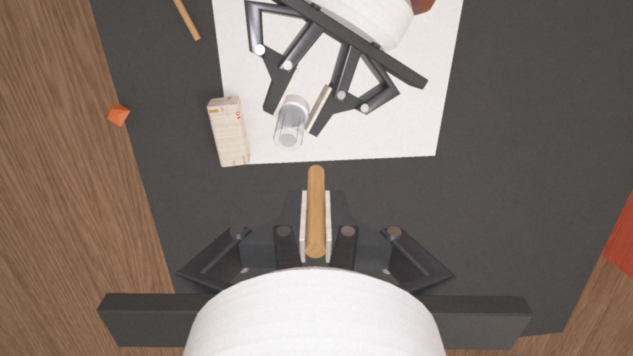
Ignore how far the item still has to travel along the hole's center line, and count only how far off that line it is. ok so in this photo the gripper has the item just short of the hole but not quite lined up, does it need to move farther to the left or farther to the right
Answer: farther to the left
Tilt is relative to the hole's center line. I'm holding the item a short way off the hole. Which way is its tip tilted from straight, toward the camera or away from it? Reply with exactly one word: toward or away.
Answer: away
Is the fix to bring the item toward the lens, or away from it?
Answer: Away from the lens, 5.8 mm.
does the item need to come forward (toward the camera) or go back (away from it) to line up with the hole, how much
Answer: back, 5.8 mm
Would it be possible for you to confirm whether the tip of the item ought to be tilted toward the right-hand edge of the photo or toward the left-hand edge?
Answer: It ought to be tilted toward the right-hand edge.
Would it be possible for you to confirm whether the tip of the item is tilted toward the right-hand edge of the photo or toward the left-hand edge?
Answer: It is tilted toward the left-hand edge.
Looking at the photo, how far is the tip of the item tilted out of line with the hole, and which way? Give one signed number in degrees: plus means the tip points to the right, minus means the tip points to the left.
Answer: -2°
